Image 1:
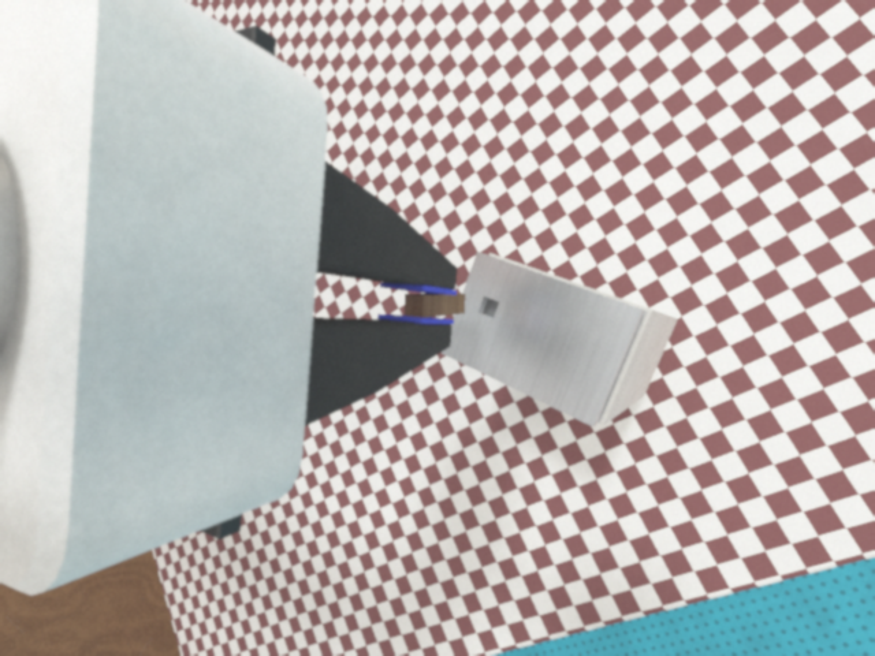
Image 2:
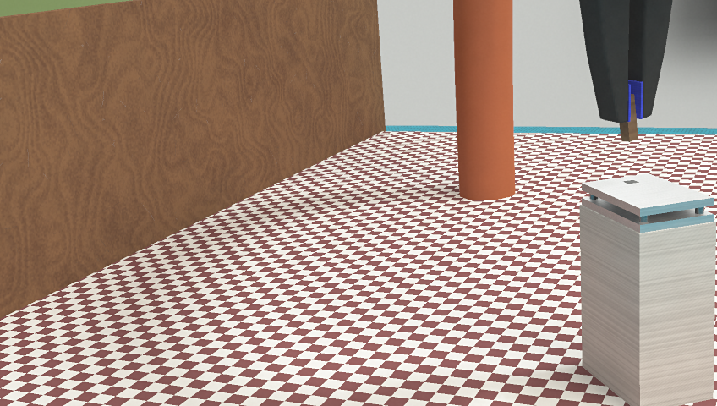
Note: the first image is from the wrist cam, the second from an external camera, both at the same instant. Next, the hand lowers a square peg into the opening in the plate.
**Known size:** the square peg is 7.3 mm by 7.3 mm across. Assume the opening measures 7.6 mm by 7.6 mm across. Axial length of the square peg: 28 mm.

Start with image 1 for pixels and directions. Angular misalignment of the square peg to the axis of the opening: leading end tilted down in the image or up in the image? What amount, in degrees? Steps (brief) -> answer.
Leading end at (456, 302)
20 mm back along its center line: (427, 304)
If it were straight, that would be at (428, 299)
The difference has a component of 5.6 px down in the image
At about 2.95 px/mm, that's 5.6 / 2.95 = 1.9 mm
Its rear end leans asin(1.9 / 20) = 5° that way, so its leading end points up in the image
=> 5 degrees up

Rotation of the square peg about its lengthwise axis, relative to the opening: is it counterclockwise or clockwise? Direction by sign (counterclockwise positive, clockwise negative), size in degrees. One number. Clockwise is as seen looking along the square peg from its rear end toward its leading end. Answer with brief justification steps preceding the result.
Across its leading end, its midline runs from (455, 312) to (456, 293)
Matched to the opening, that would run from (453, 312) to (459, 293)
So it's rolled about 16° counterclockwise
=> 16

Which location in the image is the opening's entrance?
(488, 307)

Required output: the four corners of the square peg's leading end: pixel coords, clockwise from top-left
(448, 292), (465, 293), (464, 313), (447, 311)

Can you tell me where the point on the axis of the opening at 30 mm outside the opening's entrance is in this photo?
(454, 303)

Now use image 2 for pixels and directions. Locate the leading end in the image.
(629, 139)

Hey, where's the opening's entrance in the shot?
(630, 181)

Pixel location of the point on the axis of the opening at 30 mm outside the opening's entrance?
(630, 134)

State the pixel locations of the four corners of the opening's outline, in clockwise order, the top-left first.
(622, 181), (633, 179), (639, 182), (628, 183)

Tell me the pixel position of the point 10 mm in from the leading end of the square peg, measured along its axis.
(628, 124)

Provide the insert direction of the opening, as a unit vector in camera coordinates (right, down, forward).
[0.07, 0.97, 0.24]

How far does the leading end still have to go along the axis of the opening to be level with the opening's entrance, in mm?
26.4 mm

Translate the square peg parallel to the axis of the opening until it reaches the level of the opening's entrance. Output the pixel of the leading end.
(629, 181)

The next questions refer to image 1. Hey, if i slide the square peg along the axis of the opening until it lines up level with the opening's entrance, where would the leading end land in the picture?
(485, 306)
